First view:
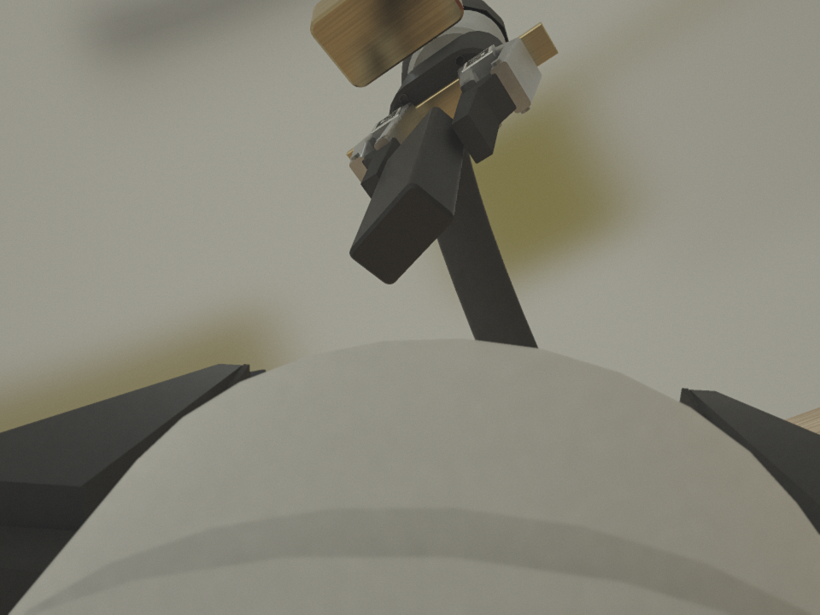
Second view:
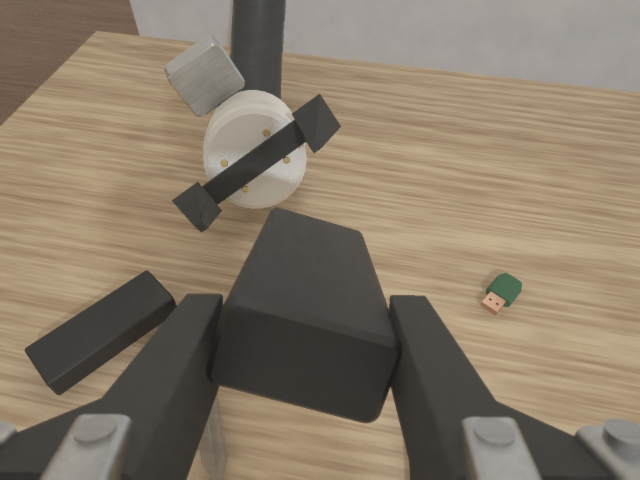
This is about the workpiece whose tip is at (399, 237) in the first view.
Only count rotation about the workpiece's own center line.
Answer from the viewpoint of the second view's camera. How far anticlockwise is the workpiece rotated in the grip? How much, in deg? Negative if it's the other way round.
-16
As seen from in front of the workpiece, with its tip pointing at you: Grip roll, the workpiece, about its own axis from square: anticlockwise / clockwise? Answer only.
Anticlockwise
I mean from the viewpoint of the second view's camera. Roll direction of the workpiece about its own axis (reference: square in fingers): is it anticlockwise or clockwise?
Clockwise
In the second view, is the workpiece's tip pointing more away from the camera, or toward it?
Away
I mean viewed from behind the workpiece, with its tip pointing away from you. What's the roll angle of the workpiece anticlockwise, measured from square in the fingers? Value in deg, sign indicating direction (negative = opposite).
-16
